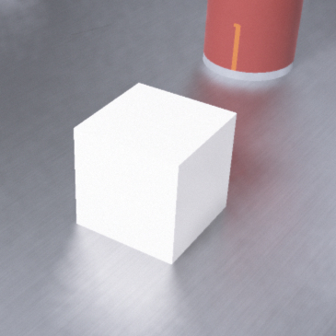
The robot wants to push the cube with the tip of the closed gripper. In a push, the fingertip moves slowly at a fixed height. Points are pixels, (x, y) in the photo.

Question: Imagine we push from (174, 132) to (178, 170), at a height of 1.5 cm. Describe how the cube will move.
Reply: It slides, and turns clockwise by about 10° (seen from above).
